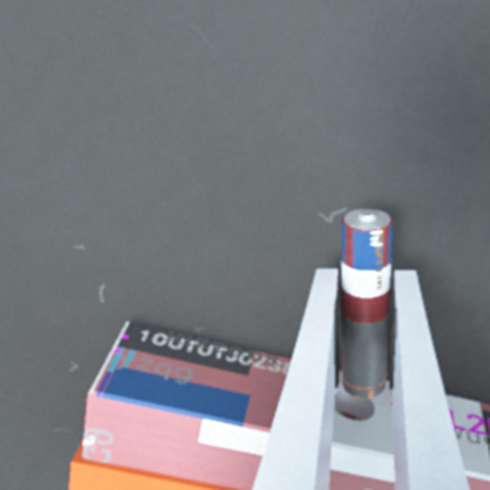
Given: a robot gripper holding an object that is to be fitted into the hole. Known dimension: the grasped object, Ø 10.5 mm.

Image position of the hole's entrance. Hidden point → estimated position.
(353, 404)

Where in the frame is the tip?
(364, 385)

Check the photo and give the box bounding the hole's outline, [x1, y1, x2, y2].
[331, 389, 374, 420]

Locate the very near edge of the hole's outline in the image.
(348, 418)

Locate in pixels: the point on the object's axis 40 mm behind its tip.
(367, 236)

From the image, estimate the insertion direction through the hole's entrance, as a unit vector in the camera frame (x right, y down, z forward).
[-0.28, 0.80, 0.52]

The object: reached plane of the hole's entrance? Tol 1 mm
No

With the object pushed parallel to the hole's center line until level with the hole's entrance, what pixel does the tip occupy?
(353, 414)

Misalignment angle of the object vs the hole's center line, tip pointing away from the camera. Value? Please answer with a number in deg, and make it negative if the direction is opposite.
3.5

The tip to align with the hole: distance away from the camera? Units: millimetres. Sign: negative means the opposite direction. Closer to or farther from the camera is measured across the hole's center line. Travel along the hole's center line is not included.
3

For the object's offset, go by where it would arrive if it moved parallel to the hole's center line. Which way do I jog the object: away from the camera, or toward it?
away

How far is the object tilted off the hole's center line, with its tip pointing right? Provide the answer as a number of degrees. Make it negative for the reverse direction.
14.5

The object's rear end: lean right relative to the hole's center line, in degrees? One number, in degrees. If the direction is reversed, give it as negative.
-14.5
